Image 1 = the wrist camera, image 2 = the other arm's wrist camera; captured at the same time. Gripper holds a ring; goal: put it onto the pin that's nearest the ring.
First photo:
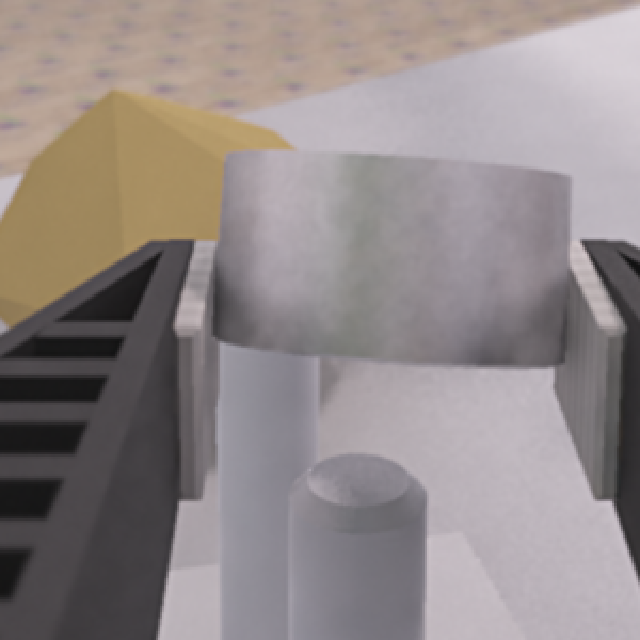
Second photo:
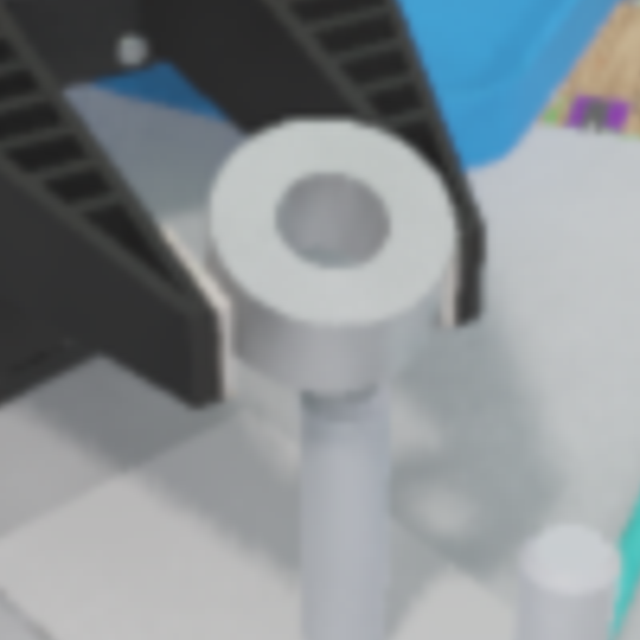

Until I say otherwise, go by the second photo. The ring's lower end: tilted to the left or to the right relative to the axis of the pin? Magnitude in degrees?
left, 6°
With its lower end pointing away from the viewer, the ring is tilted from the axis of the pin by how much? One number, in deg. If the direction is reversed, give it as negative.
20
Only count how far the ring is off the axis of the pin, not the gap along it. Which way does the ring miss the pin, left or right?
left
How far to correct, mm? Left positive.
-3.3 mm
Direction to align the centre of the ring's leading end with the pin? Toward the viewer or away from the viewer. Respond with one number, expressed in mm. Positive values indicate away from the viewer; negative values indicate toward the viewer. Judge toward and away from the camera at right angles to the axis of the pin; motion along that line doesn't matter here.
-1.3
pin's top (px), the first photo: (358, 478)
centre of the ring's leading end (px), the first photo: (386, 350)
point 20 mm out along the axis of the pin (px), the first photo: (359, 265)
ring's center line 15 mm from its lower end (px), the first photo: (397, 173)
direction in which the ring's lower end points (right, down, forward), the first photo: [-0.07, 0.98, -0.16]
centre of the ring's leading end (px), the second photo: (320, 294)
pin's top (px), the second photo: (345, 384)
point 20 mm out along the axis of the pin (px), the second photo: (346, 257)
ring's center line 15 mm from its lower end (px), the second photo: (332, 223)
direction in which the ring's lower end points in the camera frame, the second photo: [-0.12, 0.37, 0.92]
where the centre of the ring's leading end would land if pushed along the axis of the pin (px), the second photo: (320, 378)
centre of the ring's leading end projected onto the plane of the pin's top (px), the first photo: (385, 495)
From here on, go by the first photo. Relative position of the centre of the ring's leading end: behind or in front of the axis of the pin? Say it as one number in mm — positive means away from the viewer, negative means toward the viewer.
-2.6
